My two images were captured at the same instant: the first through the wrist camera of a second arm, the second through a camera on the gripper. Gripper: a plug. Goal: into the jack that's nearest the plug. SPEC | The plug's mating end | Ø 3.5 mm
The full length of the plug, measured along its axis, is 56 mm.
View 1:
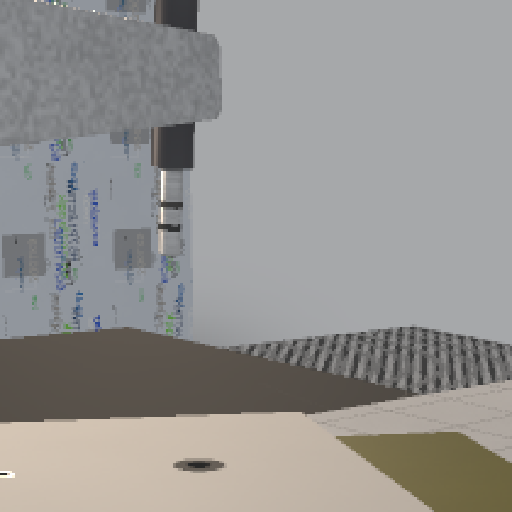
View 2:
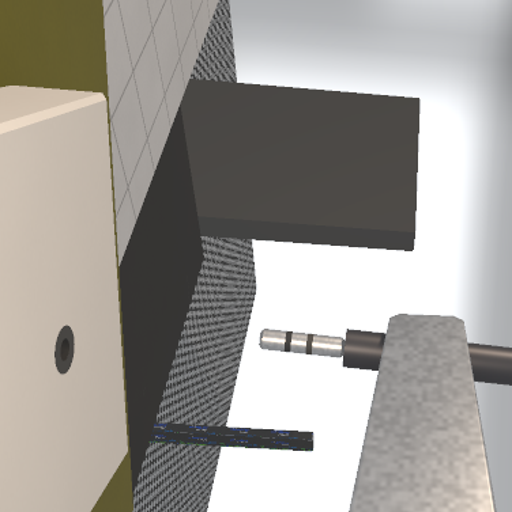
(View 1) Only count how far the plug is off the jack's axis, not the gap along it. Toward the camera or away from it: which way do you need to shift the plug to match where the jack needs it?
Toward
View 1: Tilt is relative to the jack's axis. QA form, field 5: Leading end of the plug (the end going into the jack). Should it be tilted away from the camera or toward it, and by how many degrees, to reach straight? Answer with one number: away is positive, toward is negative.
-3°
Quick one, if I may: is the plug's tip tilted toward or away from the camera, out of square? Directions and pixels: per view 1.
Away
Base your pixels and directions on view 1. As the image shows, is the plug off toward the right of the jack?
No
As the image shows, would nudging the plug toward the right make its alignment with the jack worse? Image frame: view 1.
No
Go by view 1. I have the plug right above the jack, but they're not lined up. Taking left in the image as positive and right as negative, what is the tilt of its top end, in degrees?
-3°
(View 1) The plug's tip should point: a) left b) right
b
